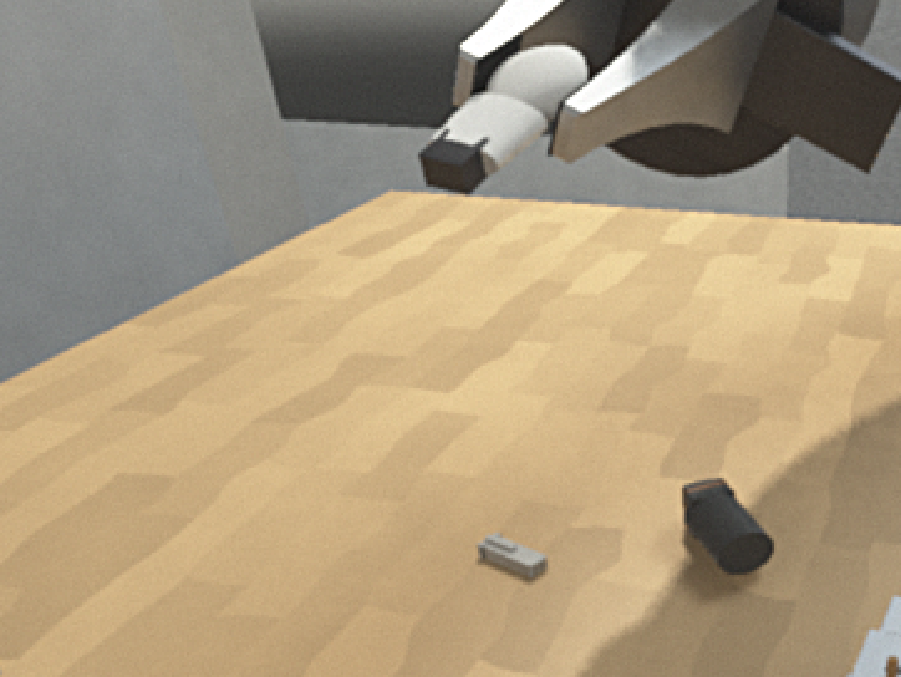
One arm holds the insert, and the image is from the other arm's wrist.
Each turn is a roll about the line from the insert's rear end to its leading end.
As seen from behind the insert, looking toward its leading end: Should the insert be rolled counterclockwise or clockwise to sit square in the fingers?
Counterclockwise
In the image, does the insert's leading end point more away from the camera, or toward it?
Toward
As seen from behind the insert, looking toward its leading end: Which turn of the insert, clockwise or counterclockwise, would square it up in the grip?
Counterclockwise
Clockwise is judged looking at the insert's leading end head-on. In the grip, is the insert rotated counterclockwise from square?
Yes
